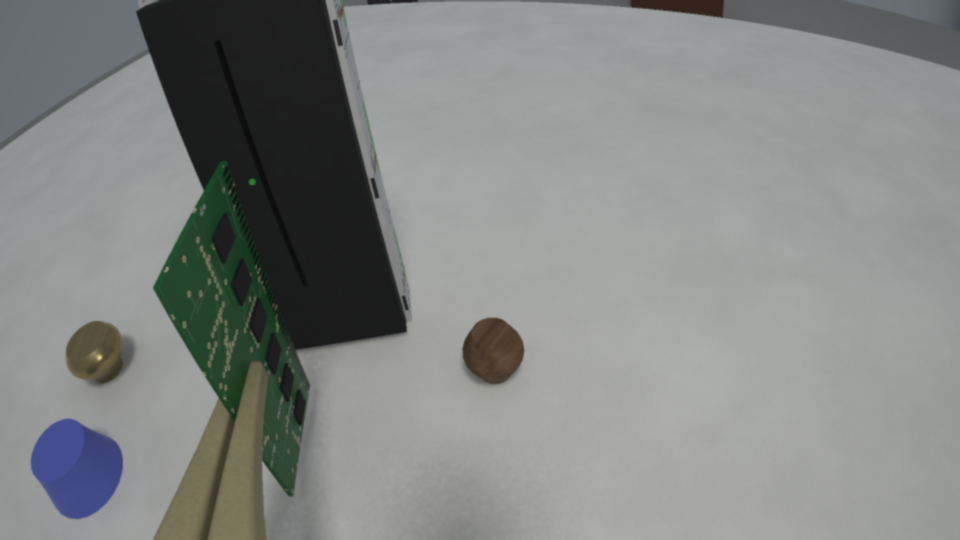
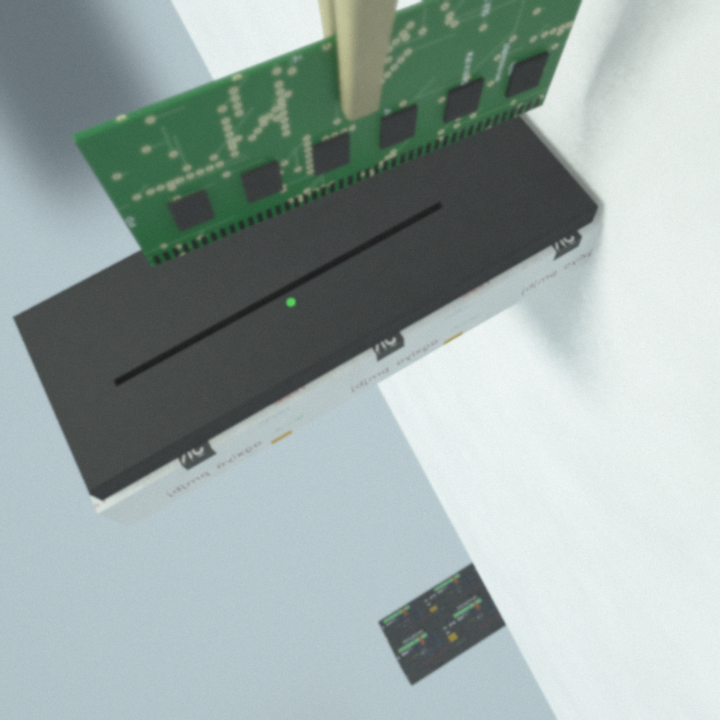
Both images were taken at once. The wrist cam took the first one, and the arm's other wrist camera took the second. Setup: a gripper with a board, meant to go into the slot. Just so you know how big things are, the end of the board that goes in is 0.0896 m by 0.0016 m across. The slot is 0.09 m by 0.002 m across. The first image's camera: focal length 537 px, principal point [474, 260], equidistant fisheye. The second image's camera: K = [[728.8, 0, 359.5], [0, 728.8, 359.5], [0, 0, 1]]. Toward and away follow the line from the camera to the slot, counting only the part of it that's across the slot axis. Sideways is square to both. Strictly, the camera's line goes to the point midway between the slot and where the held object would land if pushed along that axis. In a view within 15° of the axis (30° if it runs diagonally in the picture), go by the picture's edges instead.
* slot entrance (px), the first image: [263, 179]
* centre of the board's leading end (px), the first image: [270, 294]
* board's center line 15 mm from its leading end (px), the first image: [259, 334]
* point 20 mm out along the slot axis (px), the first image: [251, 216]
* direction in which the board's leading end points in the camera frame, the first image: [-0.05, -0.67, 0.74]
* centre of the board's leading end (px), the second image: [353, 180]
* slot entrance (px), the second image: [283, 290]
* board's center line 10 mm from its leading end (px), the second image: [353, 152]
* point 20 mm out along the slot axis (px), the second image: [267, 247]
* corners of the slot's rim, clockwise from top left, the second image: [119, 376], [434, 204], [438, 210], [123, 383]
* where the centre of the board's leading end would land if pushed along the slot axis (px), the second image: [363, 249]
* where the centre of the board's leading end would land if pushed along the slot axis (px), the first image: [283, 235]

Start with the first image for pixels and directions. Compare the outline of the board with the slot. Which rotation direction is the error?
Clockwise

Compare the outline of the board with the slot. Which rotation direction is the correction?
Counterclockwise

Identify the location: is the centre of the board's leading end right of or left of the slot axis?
right

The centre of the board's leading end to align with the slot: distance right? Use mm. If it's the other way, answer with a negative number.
-11.1

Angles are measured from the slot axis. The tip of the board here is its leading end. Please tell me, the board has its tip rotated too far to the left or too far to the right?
Too far to the right.

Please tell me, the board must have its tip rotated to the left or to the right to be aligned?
To the left.

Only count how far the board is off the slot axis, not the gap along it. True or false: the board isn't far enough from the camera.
False

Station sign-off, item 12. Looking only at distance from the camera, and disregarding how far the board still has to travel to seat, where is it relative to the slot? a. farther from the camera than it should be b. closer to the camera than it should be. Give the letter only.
a

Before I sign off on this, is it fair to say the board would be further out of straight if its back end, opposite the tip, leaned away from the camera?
Yes

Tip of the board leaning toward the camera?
Yes
